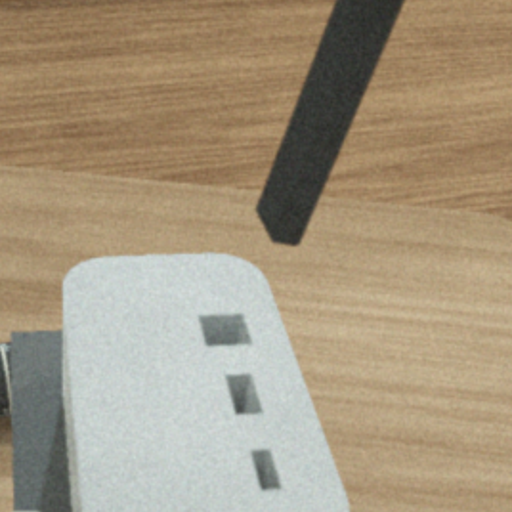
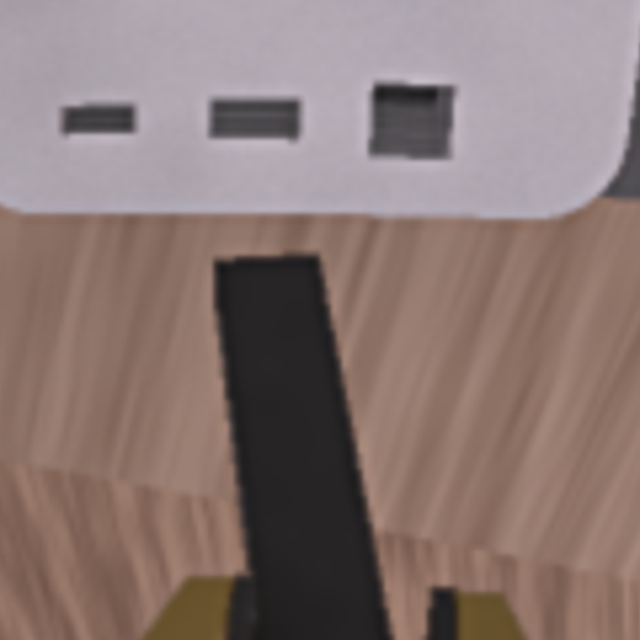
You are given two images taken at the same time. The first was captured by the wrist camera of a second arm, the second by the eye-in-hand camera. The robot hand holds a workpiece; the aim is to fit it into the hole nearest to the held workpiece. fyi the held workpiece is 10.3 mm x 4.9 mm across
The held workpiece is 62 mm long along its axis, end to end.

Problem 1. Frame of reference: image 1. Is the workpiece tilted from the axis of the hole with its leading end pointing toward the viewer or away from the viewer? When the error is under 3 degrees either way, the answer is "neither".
toward
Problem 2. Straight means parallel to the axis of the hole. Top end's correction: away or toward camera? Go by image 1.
toward
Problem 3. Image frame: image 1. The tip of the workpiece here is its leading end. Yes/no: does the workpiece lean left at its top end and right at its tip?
no
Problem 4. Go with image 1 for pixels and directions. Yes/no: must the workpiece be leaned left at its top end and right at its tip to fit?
yes
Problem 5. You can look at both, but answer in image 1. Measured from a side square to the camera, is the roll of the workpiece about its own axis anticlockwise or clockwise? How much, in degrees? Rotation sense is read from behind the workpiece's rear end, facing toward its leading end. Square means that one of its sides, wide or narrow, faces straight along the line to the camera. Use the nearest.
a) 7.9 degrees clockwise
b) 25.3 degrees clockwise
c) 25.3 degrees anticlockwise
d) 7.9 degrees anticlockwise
c
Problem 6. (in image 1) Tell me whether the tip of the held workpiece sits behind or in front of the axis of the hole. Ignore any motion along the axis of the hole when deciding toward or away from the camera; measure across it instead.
behind
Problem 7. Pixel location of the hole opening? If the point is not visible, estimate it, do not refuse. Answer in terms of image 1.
(243, 393)
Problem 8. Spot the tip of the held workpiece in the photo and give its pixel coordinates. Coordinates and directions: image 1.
(275, 230)
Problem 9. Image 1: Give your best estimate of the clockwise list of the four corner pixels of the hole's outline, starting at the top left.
(224, 374), (251, 373), (263, 413), (235, 415)
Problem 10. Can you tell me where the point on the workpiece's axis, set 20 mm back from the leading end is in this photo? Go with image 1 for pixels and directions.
(322, 115)
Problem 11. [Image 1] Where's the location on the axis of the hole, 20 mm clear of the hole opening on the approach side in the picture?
(259, 315)
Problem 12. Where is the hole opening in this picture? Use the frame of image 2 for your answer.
(254, 118)
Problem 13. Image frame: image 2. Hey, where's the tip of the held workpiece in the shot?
(265, 269)
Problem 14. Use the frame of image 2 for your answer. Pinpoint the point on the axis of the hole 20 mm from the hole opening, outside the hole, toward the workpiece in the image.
(253, 191)
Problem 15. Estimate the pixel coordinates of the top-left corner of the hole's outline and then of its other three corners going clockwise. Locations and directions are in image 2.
(208, 97), (301, 98), (299, 140), (208, 139)
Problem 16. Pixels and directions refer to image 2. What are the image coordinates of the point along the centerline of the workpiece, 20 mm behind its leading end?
(288, 418)
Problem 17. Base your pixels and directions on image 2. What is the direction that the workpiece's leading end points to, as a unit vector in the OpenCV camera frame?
[-0.15, -0.82, 0.56]
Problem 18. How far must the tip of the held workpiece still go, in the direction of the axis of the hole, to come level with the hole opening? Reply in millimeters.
37 mm
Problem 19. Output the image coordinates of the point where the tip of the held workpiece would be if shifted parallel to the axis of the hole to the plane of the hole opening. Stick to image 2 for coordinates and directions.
(265, 120)
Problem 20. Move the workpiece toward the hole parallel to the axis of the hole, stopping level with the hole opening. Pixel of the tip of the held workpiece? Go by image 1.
(243, 389)
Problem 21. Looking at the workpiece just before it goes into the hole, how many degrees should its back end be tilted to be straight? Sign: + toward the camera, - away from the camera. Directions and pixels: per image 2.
+12.9°
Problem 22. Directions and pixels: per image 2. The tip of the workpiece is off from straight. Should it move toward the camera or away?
away
